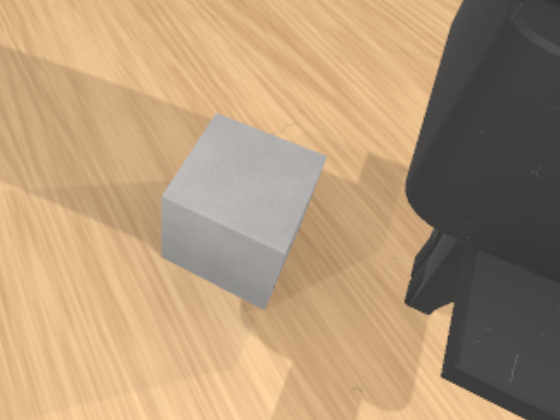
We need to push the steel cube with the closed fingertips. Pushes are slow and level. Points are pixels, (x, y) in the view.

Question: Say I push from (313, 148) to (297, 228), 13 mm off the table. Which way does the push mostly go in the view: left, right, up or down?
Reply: down

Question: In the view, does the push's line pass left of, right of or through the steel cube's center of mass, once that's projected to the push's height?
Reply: Right of it

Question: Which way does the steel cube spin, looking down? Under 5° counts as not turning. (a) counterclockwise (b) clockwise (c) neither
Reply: b
